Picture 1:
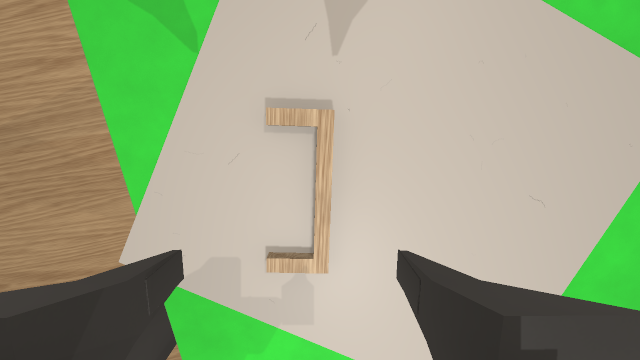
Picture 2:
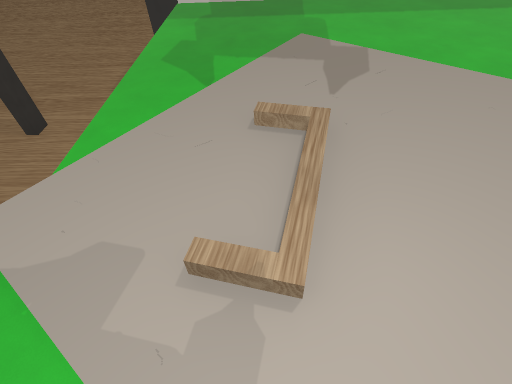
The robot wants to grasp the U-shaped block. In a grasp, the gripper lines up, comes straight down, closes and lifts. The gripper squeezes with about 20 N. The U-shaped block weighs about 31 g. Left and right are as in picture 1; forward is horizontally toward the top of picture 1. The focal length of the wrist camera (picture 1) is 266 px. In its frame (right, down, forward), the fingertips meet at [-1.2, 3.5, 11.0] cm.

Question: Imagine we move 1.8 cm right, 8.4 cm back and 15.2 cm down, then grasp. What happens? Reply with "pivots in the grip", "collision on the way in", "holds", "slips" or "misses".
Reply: collision on the way in

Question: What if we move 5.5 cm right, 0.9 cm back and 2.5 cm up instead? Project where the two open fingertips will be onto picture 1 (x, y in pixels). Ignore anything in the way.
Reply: [317, 326] and [582, 324]

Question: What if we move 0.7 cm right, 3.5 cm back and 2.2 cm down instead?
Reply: [223, 306] and [393, 306]

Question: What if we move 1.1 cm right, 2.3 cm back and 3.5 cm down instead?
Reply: [238, 272] and [396, 272]

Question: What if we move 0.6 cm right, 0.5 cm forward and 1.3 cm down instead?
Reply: [209, 241] and [402, 241]

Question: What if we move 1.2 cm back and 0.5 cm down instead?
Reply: [190, 284] and [392, 283]

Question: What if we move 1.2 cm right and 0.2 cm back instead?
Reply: [213, 268] and [426, 268]

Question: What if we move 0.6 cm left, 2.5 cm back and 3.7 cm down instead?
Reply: [207, 273] and [364, 273]

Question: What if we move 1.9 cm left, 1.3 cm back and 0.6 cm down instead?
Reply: [149, 285] and [349, 285]
